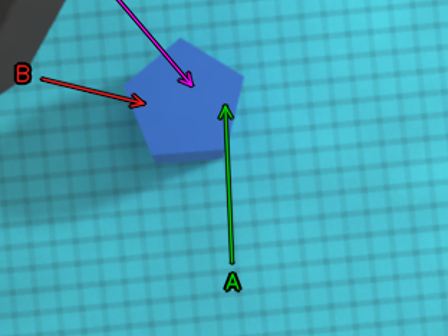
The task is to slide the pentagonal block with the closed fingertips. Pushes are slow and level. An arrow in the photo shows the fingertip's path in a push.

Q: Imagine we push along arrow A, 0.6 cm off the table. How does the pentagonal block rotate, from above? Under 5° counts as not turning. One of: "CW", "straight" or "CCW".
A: CCW
